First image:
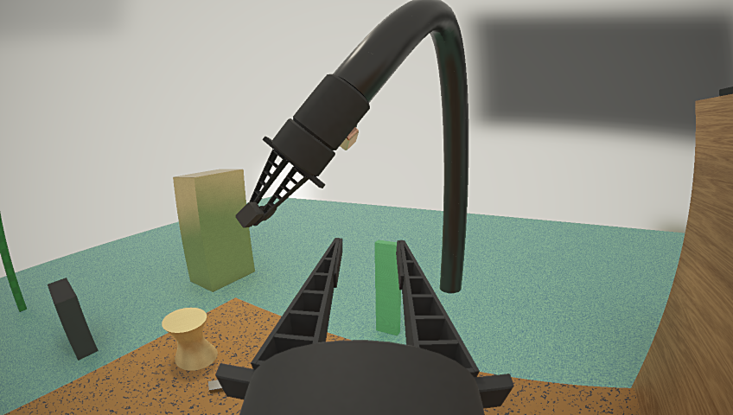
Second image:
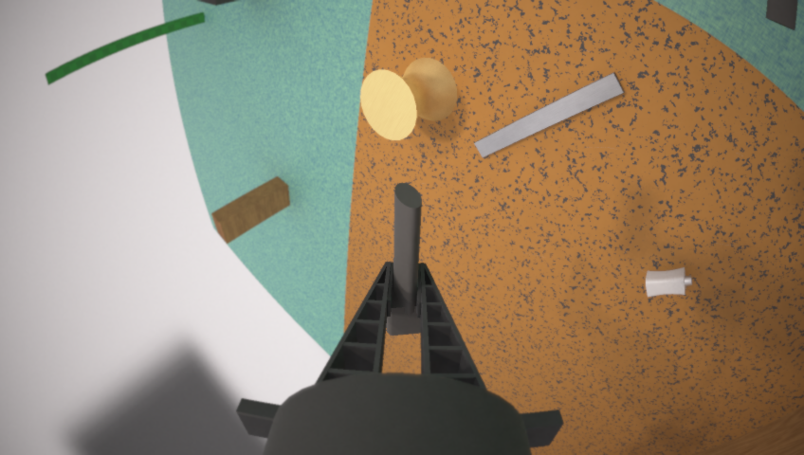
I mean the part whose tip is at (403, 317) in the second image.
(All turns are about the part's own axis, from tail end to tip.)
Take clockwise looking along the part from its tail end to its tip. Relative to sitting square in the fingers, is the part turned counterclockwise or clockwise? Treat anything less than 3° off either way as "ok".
Counterclockwise

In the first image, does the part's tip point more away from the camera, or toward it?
Toward
